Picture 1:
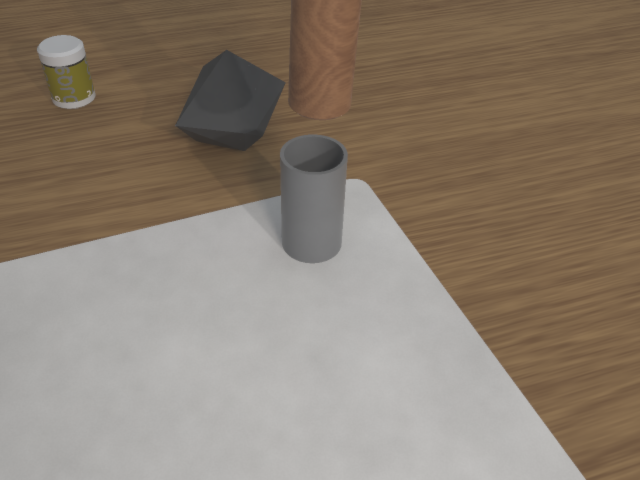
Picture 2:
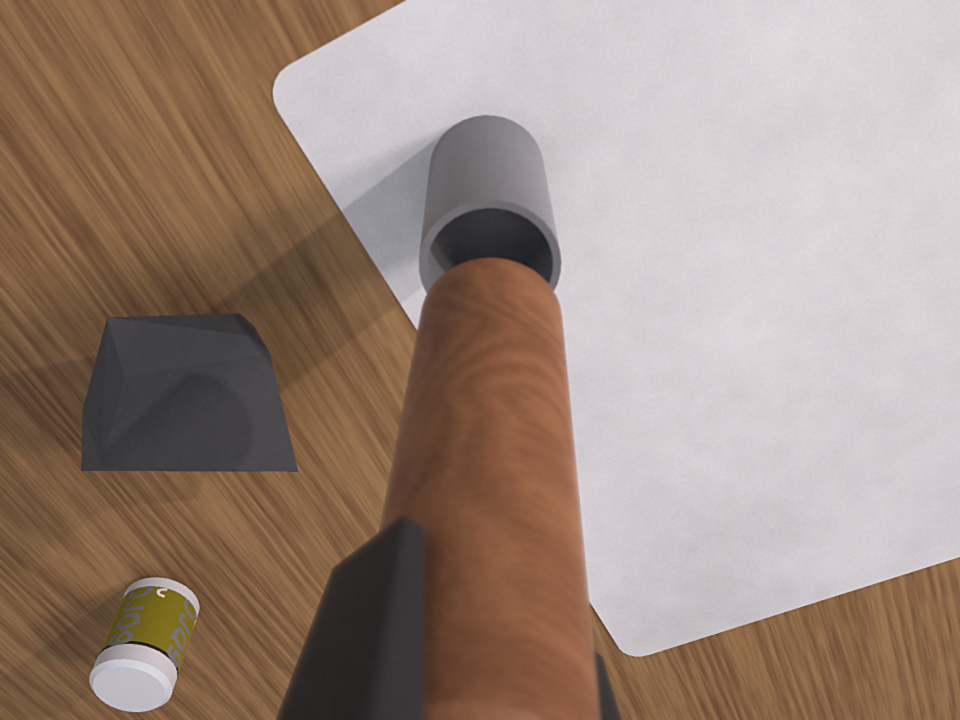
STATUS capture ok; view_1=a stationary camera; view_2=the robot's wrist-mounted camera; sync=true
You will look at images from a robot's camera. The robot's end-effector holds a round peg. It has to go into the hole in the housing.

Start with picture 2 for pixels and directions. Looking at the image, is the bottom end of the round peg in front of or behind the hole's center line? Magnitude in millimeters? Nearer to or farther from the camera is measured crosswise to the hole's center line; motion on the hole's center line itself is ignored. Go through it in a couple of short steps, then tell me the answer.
Picture 2: tip at [491, 318], hole at [490, 266]
Picture 1: tip at [319, 106], hole at [313, 153]
Let g be the gap along the axis, d the offset away from picture 2's camera, and s the offset to the right in picture 2
s ≈ -0.1 mm
In picture 2 it looks 11.2 mm out along the axis: 0.46 g + 0.89 d = 11.2
In picture 1 it looks 23.3 mm out along the axis: 0.81 g + 0.02 d - 0.59 s = 23.3
Solving: g = 28.7 mm, d = -2.3 mm
So: 2.3 mm in front
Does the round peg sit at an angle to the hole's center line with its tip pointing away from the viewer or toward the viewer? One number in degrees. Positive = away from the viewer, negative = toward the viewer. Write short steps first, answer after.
Tip at [491, 318]
50 mm back along its center line: [484, 458]
If it were straight, that would be at [496, 465]
The difference has a component of 7.3 px toward the viewer
At about 4.51 px/mm, that's 7.3 / 4.51 = 1.6 mm
Its back end leans asin(1.6 / 50) = 2° that way, so its tip points away from the viewer
So: 2
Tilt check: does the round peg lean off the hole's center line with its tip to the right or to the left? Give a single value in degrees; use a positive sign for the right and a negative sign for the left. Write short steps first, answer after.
Tip at [491, 318]
50 mm back along its center line: [484, 458]
If it were straight, that would be at [496, 465]
The difference has a component of 11.5 px to the left
At about 5.83 px/mm, that's 11.5 / 5.83 = 2.0 mm
Its back end leans asin(2.0 / 50) = 2° that way, so its tip points to the right
So: 2
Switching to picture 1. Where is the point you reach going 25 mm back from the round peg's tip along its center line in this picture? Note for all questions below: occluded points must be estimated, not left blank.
[322, 58]
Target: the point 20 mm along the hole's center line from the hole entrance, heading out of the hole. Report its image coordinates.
[314, 121]
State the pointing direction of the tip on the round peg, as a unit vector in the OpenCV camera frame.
[-0.06, 0.75, 0.66]
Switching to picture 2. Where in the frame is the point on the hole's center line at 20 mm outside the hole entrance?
[491, 306]
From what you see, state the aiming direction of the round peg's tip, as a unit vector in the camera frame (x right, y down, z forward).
[0.04, -0.52, 0.85]
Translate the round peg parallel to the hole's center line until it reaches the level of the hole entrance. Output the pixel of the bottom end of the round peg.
[489, 258]
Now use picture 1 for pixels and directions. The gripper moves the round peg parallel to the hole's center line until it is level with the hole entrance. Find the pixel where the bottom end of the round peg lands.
[318, 153]
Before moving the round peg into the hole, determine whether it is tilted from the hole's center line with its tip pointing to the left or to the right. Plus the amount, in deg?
2° left
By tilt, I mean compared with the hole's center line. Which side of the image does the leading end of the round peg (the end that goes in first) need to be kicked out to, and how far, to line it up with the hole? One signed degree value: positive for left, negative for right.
-2°
